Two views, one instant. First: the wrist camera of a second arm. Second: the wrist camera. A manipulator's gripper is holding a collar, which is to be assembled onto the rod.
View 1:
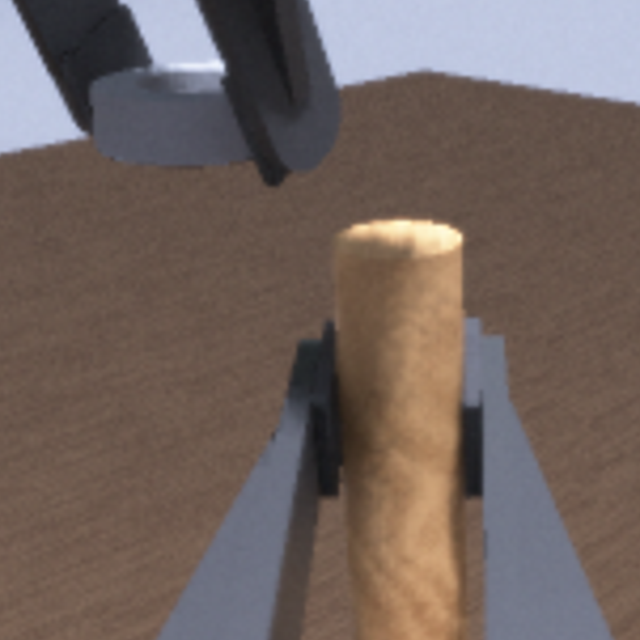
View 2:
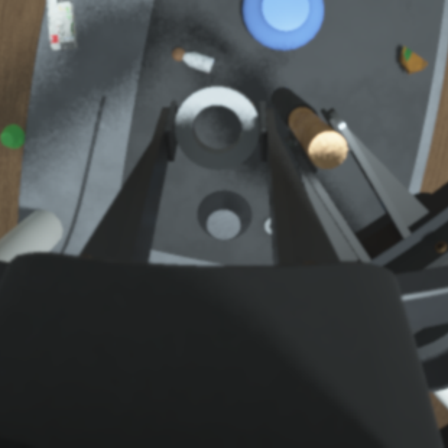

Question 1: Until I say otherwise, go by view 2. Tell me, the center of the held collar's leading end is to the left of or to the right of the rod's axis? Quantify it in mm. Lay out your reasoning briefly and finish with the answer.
Leading end at (218, 125), rod at (328, 150)
Gap along the axis ≈ 3.6 mm
Pushed straight on, it lands at (218, 123)
Its miss has a component of 110.2 px to the left
Scale that way ≈ 3.3 px/mm
Offset = 110.2 / 3.3 = 33.4 mm
So: 33.4 mm left

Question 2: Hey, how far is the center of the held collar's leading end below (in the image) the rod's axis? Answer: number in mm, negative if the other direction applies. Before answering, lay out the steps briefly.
Leading end at (218, 125), rod at (328, 150)
Gap along the axis ≈ 3.6 mm
Pushed straight on, it lands at (218, 123)
Its miss has a component of 28.9 px toward the top of the picture
Scale that way ≈ 3.21 px/mm
Offset = 28.9 / 3.21 = 9.0 mm
So: -9.0

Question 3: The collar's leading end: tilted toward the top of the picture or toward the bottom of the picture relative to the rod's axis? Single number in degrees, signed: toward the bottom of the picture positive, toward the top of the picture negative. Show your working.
Leading end at (218, 125)
10 mm back along its center line: (216, 131)
If it were straight, that would be at (216, 131)
The difference has a component of 0.0 px toward the top of the picture
At about 3.6 px/mm, that's 0.0 / 3.6 = 0.0 mm
Its back end leans asin(0.0 / 10) = 0° that way
So: 0
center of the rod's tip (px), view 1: (396, 239)
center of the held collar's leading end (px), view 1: (199, 141)
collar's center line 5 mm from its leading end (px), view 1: (197, 97)
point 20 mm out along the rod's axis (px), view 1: (391, 23)
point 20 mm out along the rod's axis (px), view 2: (342, 166)
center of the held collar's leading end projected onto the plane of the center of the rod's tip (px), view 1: (201, 172)

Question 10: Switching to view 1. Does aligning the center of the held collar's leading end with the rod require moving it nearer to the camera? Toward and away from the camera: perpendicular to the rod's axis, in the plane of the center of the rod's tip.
yes

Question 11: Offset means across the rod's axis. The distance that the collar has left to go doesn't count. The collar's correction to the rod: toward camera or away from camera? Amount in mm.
Toward camera, 28.6 mm.
